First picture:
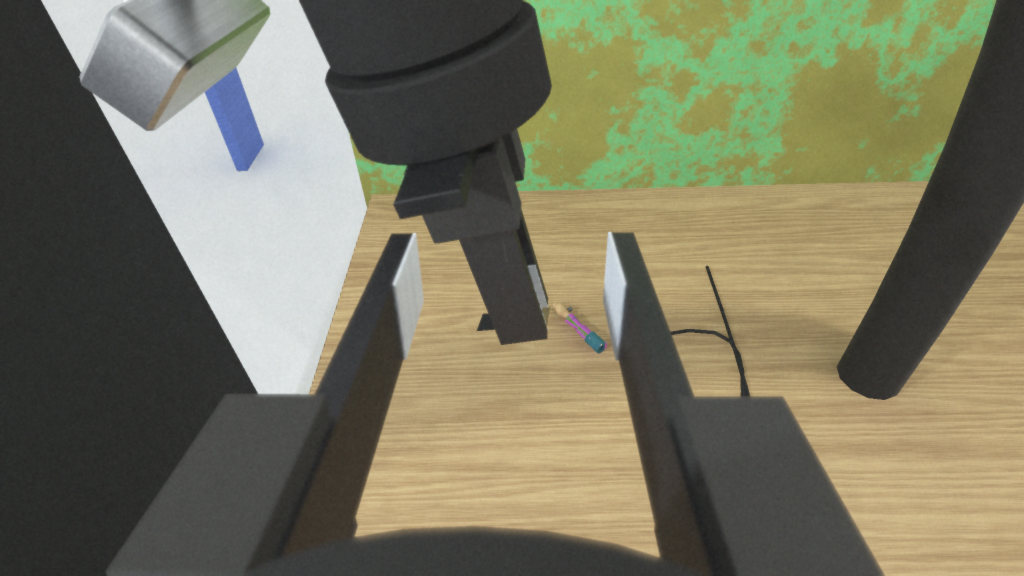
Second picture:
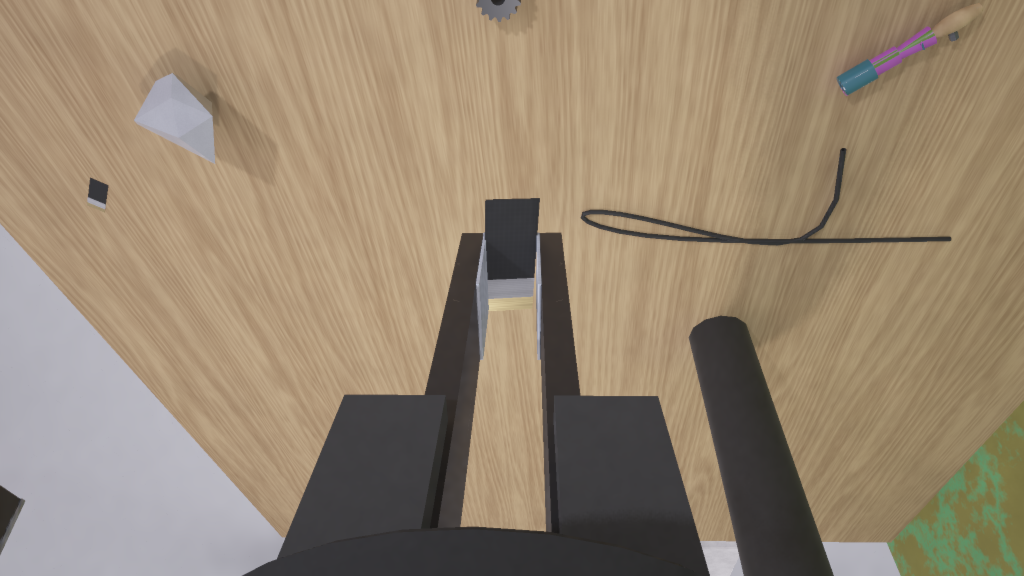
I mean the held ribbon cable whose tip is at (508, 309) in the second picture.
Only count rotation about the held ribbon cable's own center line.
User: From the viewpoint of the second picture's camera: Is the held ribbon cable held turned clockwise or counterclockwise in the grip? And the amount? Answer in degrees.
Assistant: 11° counterclockwise
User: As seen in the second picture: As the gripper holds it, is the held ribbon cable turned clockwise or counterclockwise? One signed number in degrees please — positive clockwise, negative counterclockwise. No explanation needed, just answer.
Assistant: -11
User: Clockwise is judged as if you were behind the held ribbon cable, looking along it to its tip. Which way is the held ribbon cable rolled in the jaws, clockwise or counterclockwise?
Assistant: Counterclockwise
